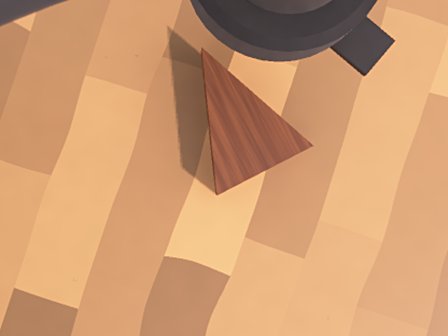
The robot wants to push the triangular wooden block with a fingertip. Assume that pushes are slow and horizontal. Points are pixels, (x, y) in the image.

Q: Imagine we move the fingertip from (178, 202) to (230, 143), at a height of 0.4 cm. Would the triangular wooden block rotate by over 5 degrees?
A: Yes
